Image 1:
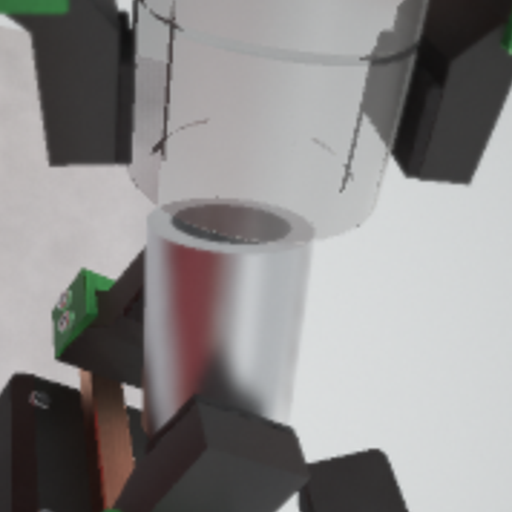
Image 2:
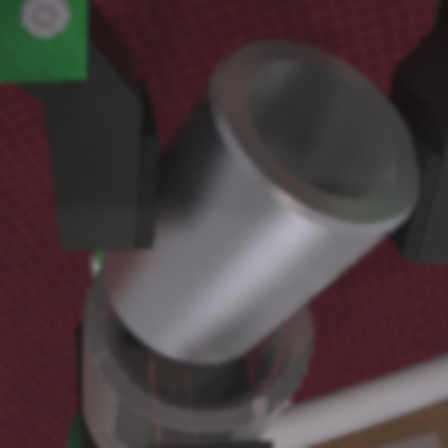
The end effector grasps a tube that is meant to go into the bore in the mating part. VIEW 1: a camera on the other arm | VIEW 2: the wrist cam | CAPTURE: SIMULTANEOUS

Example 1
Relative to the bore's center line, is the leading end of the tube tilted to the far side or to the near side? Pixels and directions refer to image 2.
near side
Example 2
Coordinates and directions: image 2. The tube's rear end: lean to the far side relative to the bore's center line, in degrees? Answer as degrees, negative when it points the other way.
5
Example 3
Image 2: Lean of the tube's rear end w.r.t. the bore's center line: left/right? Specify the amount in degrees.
right, 15°
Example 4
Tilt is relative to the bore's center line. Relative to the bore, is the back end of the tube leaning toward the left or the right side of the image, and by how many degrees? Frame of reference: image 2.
Toward the right side, 15 degrees
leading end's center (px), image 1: [231, 222]
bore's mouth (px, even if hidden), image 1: [253, 169]
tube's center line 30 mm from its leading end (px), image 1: [220, 363]
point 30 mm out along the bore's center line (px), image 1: [232, 301]
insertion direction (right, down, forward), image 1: [0.03, -0.67, -0.74]
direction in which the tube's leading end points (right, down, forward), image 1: [0.01, -0.85, -0.53]
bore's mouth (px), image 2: [200, 321]
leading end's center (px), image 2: [190, 279]
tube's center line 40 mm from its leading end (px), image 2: [306, 147]
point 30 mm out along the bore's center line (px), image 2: [226, 239]
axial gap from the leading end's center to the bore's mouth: 14 mm
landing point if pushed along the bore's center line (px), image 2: [181, 313]
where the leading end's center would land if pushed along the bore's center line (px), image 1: [240, 159]
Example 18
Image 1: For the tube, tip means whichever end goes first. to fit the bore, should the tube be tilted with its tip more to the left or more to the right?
right
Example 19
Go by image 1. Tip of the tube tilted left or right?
Left
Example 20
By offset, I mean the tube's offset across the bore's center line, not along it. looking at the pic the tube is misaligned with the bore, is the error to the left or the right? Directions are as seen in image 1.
to the left
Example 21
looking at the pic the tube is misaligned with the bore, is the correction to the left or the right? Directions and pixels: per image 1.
to the right
